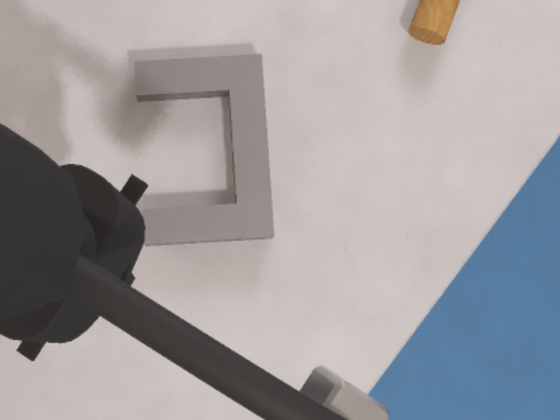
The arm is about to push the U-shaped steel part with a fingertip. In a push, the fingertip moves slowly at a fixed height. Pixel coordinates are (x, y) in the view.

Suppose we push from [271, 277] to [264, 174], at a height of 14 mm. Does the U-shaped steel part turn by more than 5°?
Yes
